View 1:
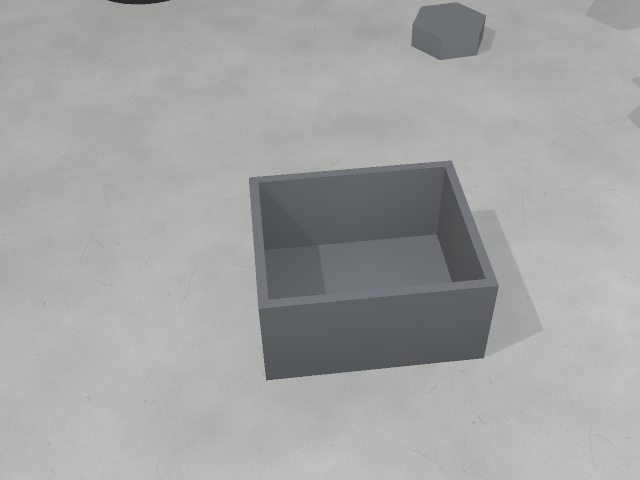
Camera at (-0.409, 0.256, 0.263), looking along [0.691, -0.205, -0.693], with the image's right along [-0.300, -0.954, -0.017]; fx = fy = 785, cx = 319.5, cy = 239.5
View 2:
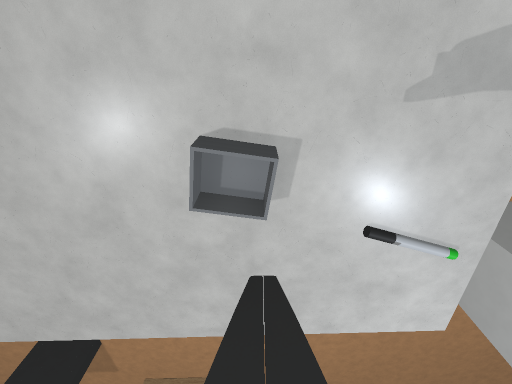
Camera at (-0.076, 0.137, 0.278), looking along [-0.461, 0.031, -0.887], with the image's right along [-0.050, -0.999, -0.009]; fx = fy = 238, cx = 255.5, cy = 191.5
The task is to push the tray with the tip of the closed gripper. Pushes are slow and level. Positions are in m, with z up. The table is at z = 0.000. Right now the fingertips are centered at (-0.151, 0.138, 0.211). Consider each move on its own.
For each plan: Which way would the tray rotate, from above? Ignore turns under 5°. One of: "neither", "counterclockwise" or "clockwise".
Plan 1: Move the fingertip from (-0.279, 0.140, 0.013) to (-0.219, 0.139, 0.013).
counterclockwise
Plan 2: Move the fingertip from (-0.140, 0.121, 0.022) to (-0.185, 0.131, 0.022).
clockwise
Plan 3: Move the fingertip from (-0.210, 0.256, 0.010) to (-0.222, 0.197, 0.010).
counterclockwise
